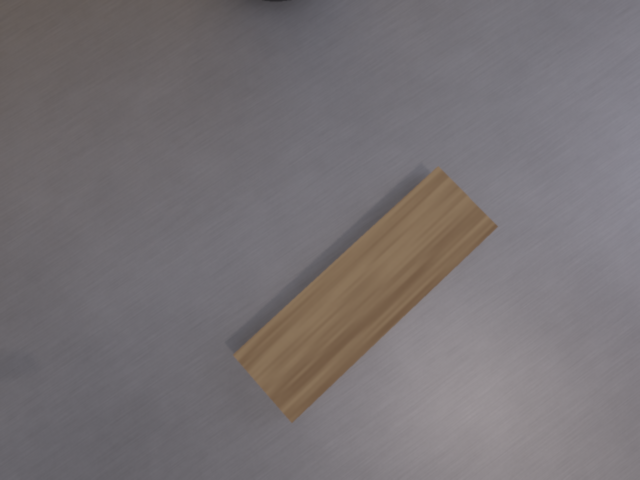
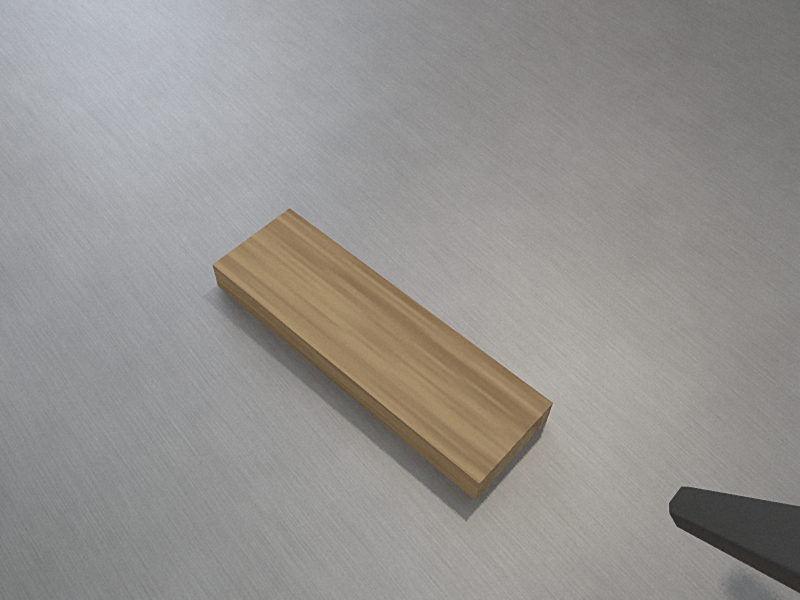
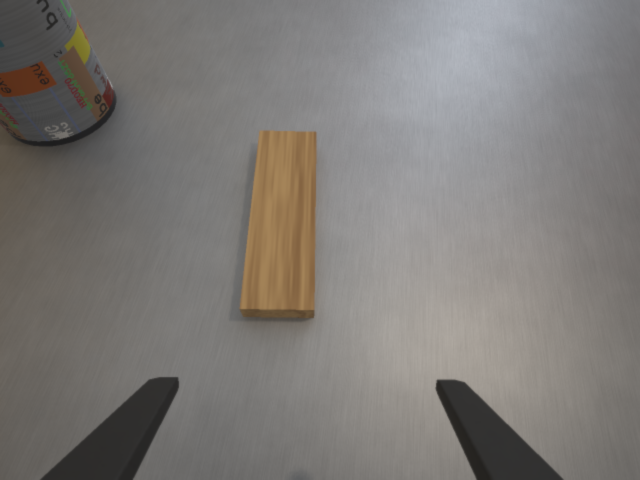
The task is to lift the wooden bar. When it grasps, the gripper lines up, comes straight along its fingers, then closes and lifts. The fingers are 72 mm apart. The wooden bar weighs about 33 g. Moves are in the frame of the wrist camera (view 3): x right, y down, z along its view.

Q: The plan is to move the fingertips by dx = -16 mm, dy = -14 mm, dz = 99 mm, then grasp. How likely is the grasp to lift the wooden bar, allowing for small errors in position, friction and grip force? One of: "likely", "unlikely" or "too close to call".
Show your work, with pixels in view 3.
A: Open fingertips: [216, 287] and [351, 289]
Their height above the table: 3 mm
Way in: clear.
The fingers overlap it by 15 mm from their tips.
Width at the pads: 36 mm
Once gripped, the pads press on it head-on.
Weight: about 33 g
Center of mass: [283, 214]
The pads can hold that.
Answer: likely

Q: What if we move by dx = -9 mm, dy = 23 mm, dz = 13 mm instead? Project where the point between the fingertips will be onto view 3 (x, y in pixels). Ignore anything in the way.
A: [279, 441]

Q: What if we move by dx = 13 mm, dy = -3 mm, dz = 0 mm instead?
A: [353, 371]
